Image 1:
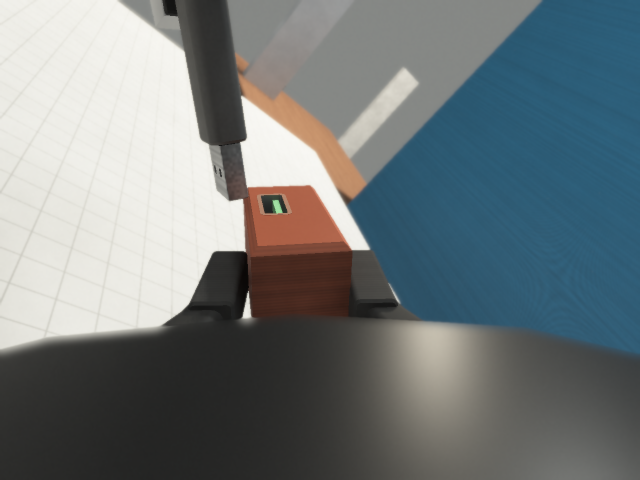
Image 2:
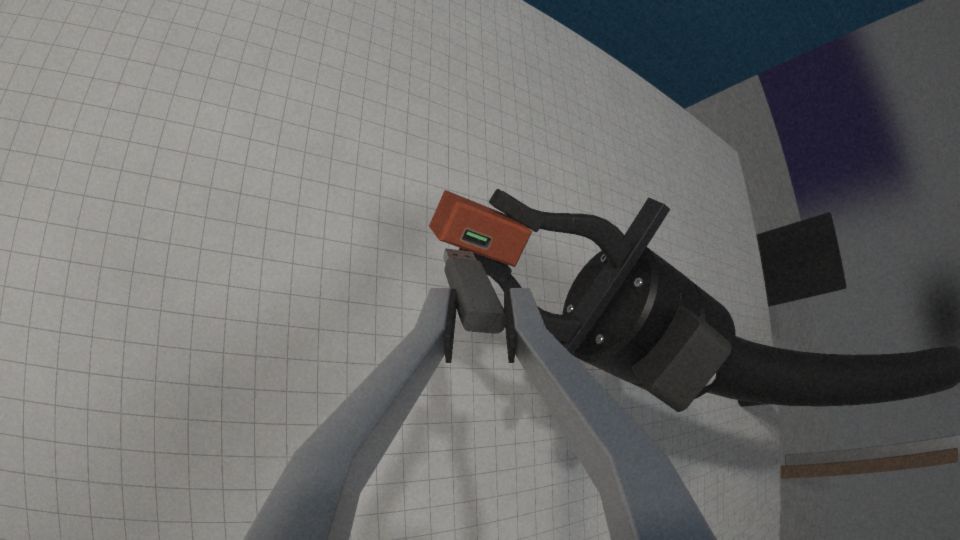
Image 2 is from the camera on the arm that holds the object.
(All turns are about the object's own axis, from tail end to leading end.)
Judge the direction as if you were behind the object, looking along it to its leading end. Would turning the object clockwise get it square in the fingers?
no
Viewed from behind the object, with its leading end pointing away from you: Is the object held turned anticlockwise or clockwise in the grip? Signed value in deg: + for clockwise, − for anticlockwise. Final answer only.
13
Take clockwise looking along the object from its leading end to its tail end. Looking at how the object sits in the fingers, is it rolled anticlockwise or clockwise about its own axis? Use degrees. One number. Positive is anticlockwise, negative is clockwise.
13
